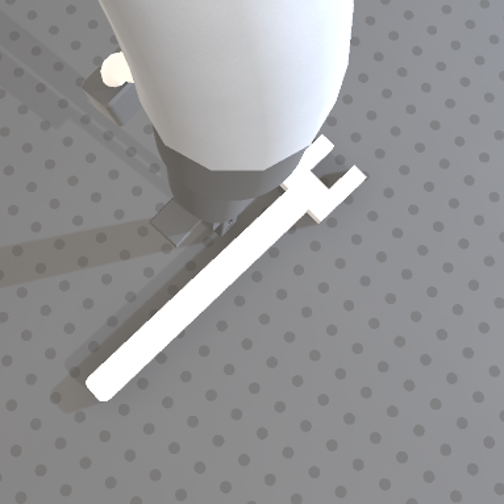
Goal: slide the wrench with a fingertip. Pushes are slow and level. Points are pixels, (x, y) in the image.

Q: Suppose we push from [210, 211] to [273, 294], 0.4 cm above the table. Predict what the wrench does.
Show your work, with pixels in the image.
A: In the image, it goes mostly down.
The center of mass is at [234, 260].
The push's line passes right of the center of mass.
Pushing down, right of the center of mass, turns it clockwise.
Answer: It slides, and turns clockwise by about 20° (seen from above).
